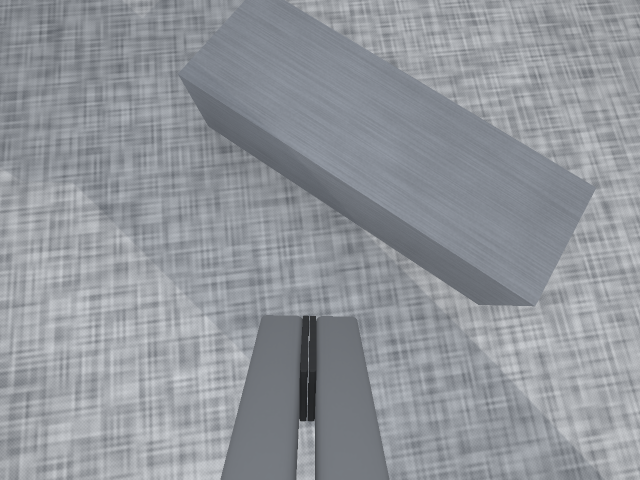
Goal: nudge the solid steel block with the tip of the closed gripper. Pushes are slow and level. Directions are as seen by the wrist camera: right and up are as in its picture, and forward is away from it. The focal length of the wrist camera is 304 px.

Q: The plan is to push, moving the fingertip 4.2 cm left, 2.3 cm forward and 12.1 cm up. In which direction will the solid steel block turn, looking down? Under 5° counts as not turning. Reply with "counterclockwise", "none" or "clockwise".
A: clockwise
